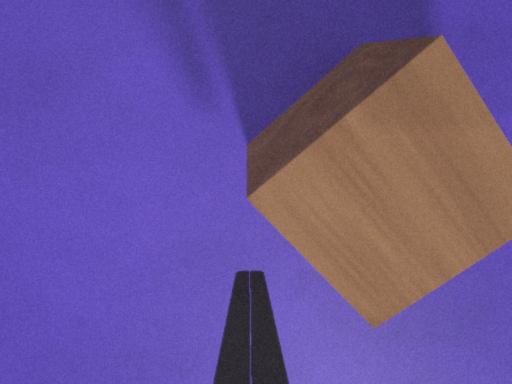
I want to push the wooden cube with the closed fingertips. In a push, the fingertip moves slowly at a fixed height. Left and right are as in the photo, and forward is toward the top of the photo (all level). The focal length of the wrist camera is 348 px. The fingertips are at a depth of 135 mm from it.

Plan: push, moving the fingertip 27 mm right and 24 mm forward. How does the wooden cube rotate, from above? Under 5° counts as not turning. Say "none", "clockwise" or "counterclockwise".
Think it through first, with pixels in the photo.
The push goes from (249, 274) to (321, 219).
In the photo, it goes mostly right.
The center of mass is at (367, 171). Projected to the push's height, it's at (374, 178).
The push's line passes through the center of mass.
Pushing right, through the center of mass, slides it with almost no turn.
Answer: none

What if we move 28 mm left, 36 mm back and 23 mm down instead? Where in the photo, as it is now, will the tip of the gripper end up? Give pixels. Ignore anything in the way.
(193, 309)

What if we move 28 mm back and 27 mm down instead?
(249, 290)

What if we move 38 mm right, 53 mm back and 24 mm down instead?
(325, 334)

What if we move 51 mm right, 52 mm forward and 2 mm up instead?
(404, 143)

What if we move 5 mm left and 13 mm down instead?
(237, 257)

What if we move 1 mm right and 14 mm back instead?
(252, 304)
